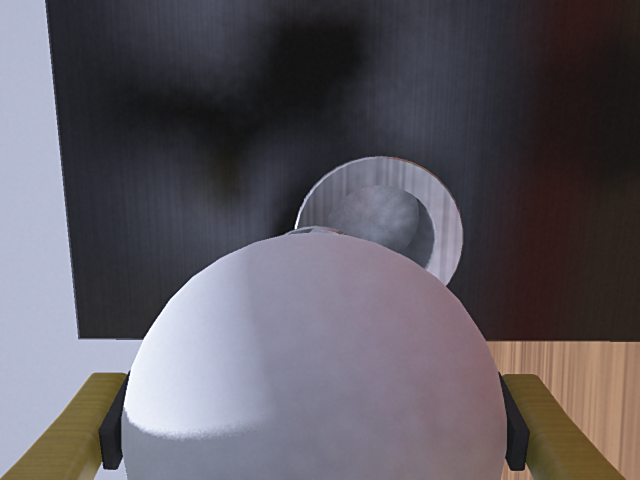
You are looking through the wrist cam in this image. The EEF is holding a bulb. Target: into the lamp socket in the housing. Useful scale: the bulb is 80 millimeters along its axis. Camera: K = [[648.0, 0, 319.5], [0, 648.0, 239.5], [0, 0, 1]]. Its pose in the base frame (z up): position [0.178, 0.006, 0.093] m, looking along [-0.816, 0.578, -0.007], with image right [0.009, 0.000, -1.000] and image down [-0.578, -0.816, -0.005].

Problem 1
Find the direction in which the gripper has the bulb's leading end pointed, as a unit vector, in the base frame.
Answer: [-0.64, 0.77, 0.00]

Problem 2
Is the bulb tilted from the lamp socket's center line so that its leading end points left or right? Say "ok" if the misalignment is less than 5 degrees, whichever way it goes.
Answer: ok

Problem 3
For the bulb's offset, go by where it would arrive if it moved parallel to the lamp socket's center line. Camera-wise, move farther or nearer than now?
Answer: Nearer

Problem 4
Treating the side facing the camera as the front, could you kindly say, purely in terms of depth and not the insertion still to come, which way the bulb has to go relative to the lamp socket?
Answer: Toward the front

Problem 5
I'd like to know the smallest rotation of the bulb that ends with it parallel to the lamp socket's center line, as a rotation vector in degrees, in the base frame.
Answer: [0, 0, 0]

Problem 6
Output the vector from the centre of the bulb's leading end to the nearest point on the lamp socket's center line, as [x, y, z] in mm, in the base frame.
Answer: [4.1, 3.4, -14.9]

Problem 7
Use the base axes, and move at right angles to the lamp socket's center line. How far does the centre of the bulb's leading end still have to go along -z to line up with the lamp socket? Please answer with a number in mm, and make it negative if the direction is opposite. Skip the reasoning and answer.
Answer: 15

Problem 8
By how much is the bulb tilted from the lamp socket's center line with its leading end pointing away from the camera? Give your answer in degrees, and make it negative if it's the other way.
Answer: 0
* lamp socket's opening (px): [379, 241]
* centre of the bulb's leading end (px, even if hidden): [315, 280]
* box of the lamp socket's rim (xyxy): [322, 185, 436, 295]
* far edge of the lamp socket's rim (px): [387, 294]
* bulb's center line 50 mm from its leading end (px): [314, 394]
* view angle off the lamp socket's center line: 16 degrees
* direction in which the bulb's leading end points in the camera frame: [-0.01, -0.26, 0.96]
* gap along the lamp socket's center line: 13 mm
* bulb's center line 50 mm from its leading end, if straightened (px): [314, 394]
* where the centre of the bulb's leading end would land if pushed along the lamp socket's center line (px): [315, 263]
